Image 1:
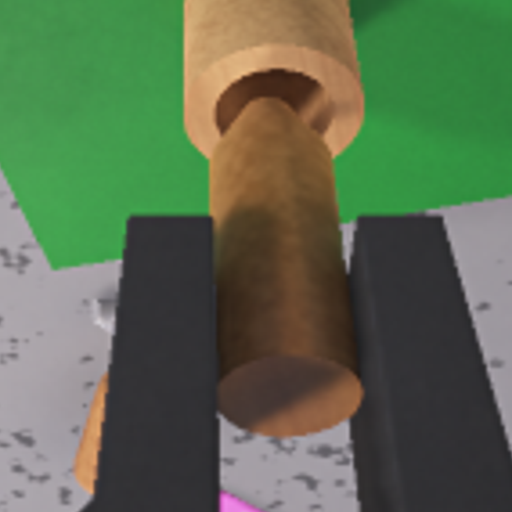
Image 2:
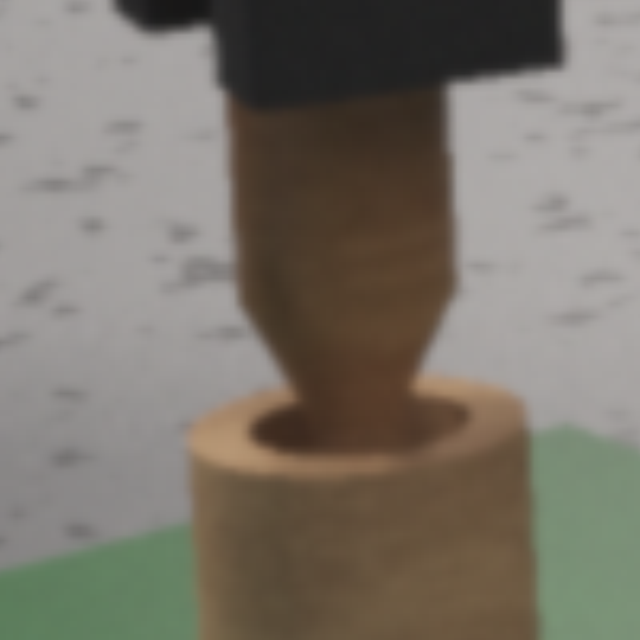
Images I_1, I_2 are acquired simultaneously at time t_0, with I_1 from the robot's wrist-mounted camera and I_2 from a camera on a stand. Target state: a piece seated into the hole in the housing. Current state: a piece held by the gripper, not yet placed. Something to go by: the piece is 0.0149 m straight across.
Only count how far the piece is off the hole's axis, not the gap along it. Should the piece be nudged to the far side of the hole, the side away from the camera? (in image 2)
No
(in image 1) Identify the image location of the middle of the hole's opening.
(273, 114)
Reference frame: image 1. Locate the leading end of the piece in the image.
(266, 114)
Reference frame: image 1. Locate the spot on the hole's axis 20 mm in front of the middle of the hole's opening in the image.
(283, 233)
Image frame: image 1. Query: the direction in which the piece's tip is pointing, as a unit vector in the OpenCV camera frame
[0.00, -0.70, 0.71]
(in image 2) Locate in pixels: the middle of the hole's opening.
(358, 423)
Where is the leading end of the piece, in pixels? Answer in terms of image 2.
(355, 418)
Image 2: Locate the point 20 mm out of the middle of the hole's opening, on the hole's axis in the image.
(342, 138)
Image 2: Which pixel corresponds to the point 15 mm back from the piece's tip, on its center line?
(343, 204)
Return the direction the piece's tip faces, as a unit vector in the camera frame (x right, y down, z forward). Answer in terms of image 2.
[0.02, 0.98, 0.18]
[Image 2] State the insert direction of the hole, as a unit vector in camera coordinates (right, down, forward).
[0.02, 0.98, 0.18]
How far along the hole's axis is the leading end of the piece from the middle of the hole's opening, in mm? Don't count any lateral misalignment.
0.1 mm
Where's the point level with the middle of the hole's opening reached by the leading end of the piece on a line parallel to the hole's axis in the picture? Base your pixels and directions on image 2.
(355, 420)
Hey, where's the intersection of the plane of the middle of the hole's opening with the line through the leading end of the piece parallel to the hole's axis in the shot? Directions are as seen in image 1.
(266, 113)
